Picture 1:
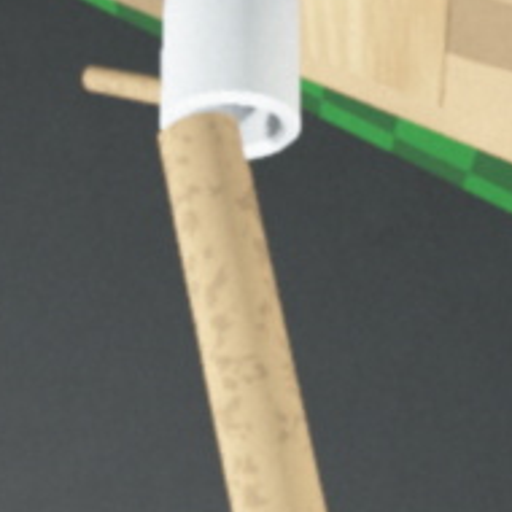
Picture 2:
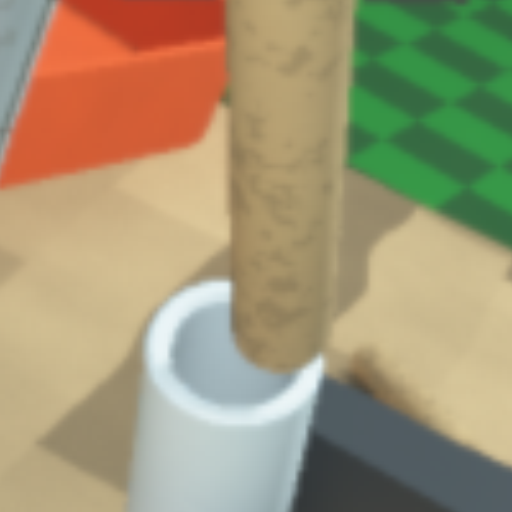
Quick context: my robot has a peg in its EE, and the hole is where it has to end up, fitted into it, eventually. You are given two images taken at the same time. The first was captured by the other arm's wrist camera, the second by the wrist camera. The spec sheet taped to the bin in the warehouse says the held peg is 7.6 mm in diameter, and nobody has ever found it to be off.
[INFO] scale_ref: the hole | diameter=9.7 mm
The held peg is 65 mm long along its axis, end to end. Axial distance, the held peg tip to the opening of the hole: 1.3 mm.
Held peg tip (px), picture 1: (199, 131)
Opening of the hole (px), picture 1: (230, 129)
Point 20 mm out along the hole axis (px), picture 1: (228, 328)
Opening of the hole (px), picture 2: (234, 348)
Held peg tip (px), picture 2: (281, 327)
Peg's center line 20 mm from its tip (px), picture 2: (285, 190)
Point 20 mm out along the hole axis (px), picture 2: (265, 172)
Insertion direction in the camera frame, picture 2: [-0.11, 0.51, 0.85]
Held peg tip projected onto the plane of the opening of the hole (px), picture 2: (279, 338)
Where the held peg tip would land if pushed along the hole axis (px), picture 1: (199, 118)

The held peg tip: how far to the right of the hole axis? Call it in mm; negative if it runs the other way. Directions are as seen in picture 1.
-2.9

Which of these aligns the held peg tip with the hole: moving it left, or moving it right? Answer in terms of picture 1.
Right

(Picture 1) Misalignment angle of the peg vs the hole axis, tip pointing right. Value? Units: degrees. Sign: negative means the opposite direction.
-12

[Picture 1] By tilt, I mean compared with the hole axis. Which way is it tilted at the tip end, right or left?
left

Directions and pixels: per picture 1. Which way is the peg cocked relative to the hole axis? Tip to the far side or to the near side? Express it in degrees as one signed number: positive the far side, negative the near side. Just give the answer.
1

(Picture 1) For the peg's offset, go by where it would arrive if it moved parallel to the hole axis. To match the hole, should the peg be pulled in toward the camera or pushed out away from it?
Pushed out

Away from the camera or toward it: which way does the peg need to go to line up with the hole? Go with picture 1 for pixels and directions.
away
